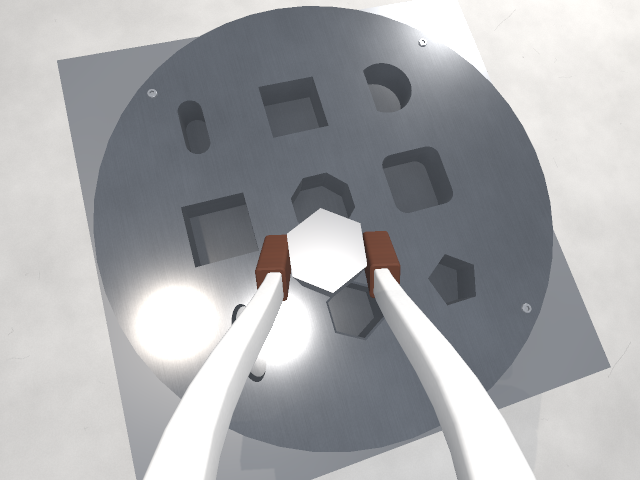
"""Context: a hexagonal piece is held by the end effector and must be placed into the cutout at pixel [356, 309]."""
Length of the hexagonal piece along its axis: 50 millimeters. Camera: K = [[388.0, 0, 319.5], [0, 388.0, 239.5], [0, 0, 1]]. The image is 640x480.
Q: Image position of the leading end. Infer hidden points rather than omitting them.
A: (327, 266)

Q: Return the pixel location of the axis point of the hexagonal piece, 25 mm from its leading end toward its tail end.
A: (327, 259)

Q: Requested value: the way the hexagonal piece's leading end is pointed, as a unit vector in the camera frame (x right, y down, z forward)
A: [0.02, 0.18, 0.98]

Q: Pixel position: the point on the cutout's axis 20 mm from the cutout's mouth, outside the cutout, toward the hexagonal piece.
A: (365, 307)

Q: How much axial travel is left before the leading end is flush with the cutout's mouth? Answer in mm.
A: Can't tell exactly when looking along the axis: roughly 7 to 28 mm. A side view would help.

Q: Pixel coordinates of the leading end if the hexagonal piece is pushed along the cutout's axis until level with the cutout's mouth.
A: (322, 272)

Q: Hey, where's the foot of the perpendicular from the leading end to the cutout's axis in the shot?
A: (364, 307)

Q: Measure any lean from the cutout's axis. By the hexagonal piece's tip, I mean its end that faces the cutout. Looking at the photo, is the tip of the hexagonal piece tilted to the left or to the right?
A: To the right.

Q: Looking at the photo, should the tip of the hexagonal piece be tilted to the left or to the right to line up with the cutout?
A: To the left.

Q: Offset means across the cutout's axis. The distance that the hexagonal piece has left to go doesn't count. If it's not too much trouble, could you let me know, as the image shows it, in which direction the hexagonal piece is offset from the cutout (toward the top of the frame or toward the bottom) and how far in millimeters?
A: Toward the top of the frame, 18 mm

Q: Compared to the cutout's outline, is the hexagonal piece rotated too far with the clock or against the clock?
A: with

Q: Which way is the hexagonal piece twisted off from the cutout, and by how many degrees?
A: Clockwise, 8°

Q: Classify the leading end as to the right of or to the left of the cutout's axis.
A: Left

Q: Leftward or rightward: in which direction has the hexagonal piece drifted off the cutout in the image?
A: Leftward

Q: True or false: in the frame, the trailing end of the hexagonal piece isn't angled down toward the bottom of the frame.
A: False

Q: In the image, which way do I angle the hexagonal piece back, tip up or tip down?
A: Tip down
